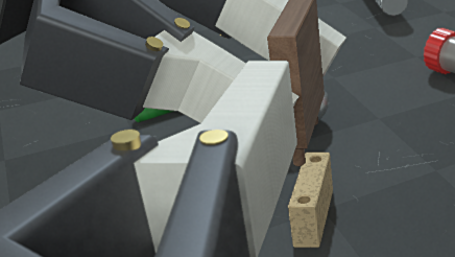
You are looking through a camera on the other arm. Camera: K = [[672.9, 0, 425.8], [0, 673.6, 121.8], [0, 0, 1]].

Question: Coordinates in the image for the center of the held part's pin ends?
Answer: x=306, y=142

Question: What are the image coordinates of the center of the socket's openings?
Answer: x=310, y=177

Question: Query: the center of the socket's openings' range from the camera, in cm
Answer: 27.0 cm

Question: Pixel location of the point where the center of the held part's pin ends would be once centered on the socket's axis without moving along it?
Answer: x=305, y=129

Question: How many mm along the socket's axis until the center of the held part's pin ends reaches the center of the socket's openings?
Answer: 22.3 mm

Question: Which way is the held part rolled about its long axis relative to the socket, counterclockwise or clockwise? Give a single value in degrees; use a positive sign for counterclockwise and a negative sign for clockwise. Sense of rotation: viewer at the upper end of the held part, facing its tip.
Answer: 0

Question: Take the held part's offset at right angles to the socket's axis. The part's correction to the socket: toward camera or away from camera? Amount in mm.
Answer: Away from camera, 10.2 mm.

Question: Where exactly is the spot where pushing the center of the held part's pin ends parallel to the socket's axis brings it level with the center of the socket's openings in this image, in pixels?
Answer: x=311, y=192

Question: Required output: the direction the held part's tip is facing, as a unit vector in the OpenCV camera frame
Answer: [0.00, 0.87, 0.50]

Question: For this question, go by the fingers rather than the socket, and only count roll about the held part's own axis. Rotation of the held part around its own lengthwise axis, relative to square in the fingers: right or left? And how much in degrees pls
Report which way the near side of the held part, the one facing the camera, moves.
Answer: 11° right

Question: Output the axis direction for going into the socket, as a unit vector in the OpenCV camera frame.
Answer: [0.00, 0.87, 0.50]
